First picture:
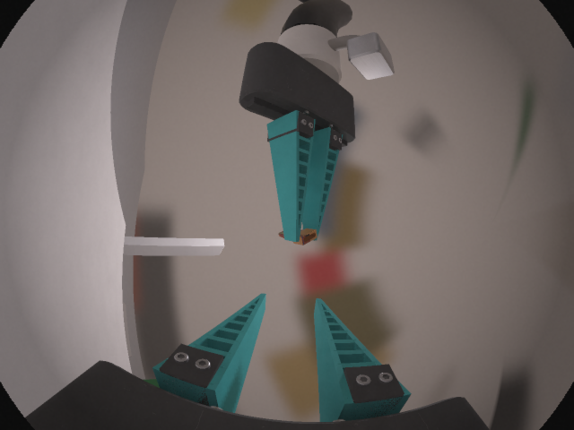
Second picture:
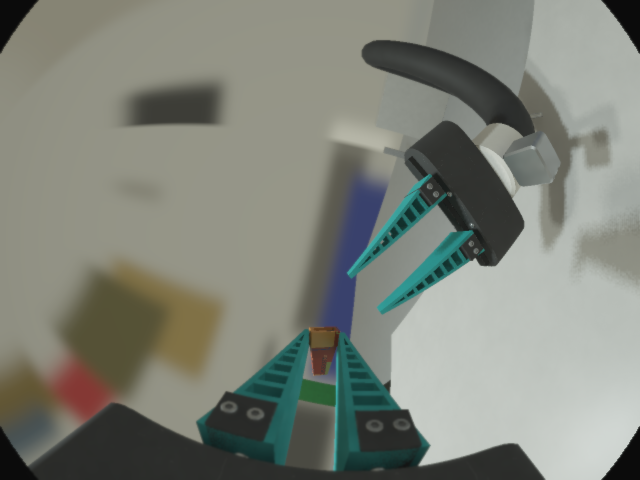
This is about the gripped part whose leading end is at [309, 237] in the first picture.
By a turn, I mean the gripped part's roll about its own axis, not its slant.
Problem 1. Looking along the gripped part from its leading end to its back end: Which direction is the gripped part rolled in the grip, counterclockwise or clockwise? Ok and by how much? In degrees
18° counterclockwise
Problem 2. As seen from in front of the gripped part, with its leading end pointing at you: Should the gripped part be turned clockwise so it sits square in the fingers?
Yes
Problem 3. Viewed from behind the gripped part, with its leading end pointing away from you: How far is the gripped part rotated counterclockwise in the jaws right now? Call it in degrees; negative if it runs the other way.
-18
